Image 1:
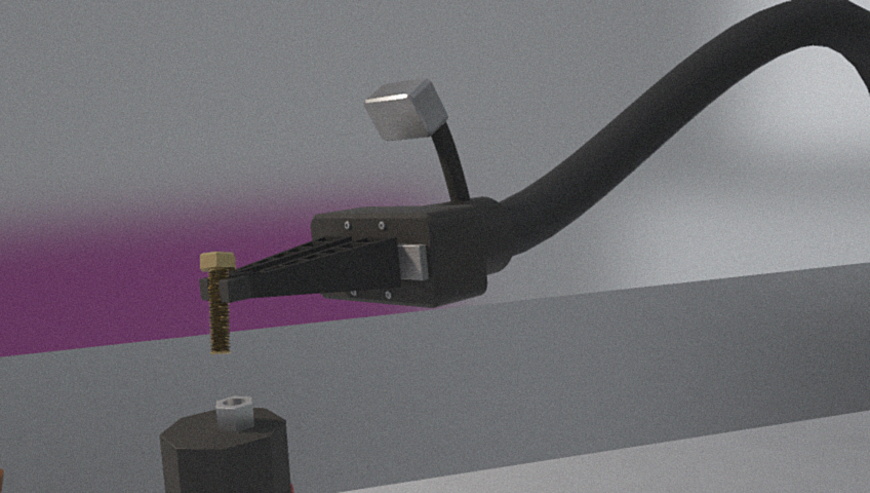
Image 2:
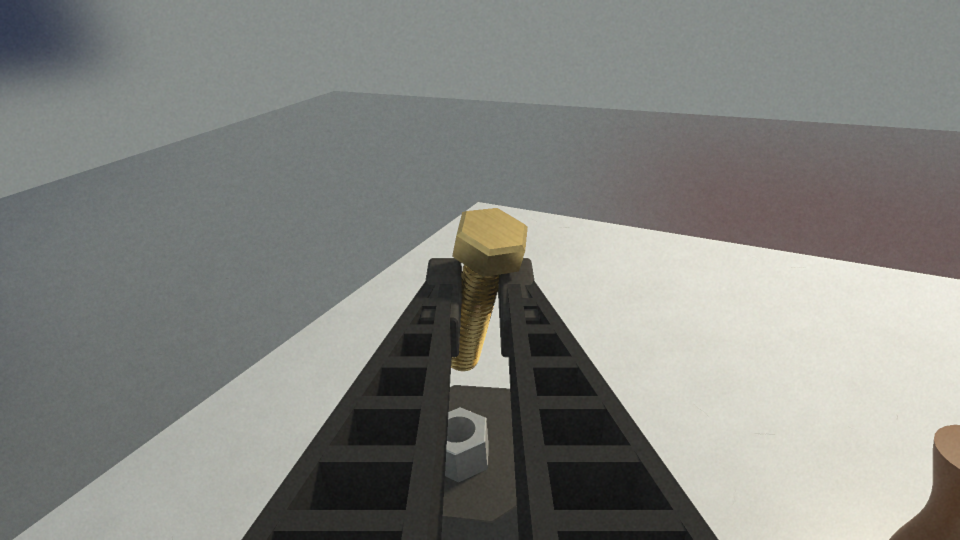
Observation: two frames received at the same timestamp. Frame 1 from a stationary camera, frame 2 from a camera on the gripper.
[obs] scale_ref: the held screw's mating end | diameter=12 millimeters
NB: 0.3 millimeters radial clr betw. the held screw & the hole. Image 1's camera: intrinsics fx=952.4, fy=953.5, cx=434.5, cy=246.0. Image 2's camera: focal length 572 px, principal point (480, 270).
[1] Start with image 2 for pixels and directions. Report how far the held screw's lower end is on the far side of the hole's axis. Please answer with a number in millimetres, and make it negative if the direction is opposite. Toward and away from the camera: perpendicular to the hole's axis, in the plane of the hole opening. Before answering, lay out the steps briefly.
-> Image 2: tip at (461, 358), hole at (457, 429)
Image 1: tip at (220, 353), hole at (234, 401)
Let g be the gap along the axis, d the offset away from image 2's camera, and s the offset to the right in image 2
s ≈ 3.9 mm
In image 2 it looks 22.6 mm out along the axis: 0.71 g + 0.7 d - 0.01 s = 22.6
In image 1 it looks 27.2 mm out along the axis: 0.95 g - 0.19 d + 0.24 s = 27.2
Solving: g = 28.4 mm, d = 3.6 mm
Answer: 3.6
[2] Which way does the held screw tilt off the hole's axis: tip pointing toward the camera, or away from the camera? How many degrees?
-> Away, 14 deg
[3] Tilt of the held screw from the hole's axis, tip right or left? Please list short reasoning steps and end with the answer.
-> Tip at (461, 358)
50 mm back along its center line: (489, 244)
If it were straight, that would be at (446, 221)
The difference has a component of 38.6 px right
At about 3.52 px/mm, that's 38.6 / 3.52 = 11.0 mm
Its upper end leans asin(11.0 / 50) = 13° that way, so its tip points left
Answer: Left
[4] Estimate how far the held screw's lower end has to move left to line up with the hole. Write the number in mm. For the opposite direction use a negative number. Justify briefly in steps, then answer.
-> Tip at (461, 358), hole at (457, 429)
Gap along the axis ≈ 28.3 mm
Pushed straight in, it lands at (467, 420)
Its miss has a component of 10.9 px right
Scale that way ≈ 2.82 px/mm
Offset = 10.9 / 2.82 = 3.9 mm
Answer: 3.9
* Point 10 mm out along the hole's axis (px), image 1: (232, 384)
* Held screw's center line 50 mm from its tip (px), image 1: (218, 264)
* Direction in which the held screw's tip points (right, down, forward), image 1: [0.06, 0.98, -0.16]
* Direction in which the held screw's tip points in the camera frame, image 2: [-0.18, 0.73, 0.66]
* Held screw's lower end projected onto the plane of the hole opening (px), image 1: (224, 402)
